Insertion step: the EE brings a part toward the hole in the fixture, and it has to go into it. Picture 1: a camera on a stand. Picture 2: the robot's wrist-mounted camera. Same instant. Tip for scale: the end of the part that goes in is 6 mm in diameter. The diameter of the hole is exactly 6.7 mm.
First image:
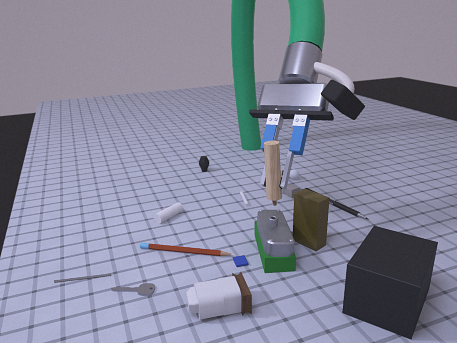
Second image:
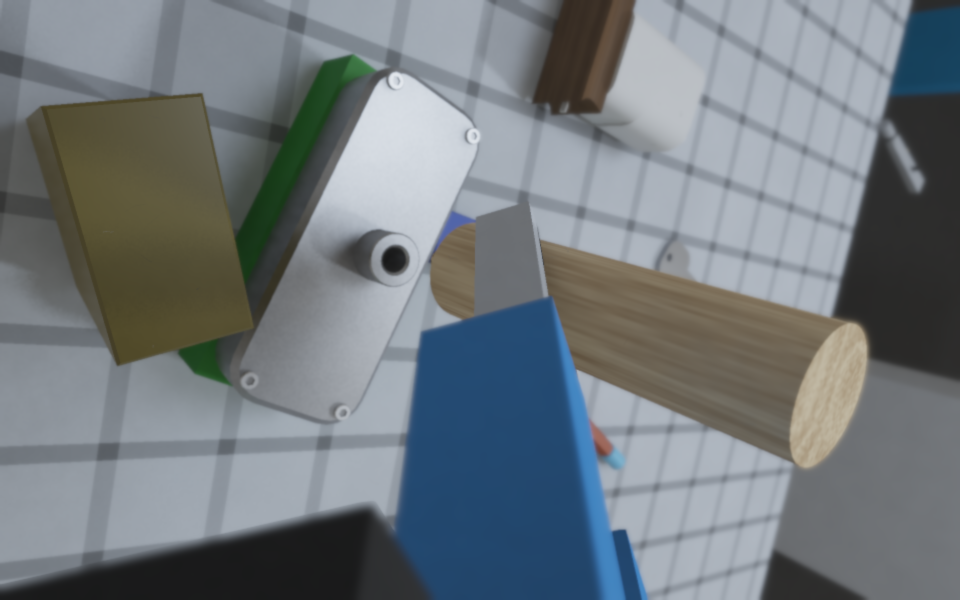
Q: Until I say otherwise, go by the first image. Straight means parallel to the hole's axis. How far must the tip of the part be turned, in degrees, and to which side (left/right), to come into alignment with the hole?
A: 8 degrees, left
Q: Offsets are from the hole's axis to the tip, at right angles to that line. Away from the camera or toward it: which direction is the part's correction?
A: Away from the camera.
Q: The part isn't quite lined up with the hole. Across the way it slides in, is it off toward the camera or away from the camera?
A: toward
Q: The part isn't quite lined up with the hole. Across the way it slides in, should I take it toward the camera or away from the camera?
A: away
